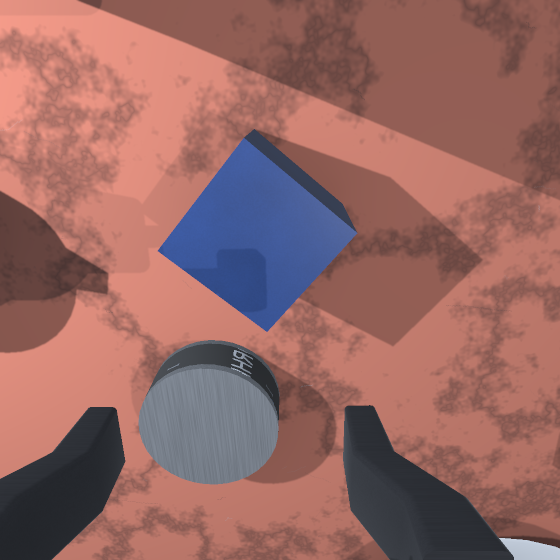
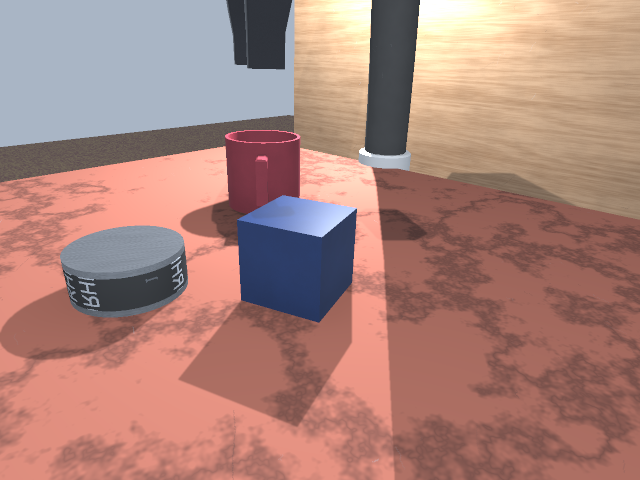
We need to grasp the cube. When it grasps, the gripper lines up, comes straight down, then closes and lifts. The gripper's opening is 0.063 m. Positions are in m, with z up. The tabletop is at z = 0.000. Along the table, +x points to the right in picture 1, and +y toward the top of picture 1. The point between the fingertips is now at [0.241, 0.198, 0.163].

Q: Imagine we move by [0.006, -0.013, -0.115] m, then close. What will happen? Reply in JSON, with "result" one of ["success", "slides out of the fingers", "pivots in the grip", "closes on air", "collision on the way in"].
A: {"result": "slides out of the fingers"}

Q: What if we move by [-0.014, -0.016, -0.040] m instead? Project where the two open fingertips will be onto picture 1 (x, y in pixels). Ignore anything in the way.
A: [124, 400] and [292, 399]
